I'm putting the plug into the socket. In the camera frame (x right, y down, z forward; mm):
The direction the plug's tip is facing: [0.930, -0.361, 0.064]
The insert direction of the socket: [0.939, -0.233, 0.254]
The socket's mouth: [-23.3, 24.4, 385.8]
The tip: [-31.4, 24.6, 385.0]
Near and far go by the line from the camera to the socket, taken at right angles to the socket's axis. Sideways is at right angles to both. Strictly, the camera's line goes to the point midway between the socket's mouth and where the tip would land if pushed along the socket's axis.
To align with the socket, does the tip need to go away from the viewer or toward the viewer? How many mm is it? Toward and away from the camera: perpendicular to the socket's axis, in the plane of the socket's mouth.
toward, 1 mm
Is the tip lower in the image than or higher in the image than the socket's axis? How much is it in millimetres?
higher, 2 mm
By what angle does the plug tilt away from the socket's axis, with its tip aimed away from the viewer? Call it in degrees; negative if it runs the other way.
-11
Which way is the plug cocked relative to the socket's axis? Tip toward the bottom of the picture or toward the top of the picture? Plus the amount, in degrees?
up, 7°
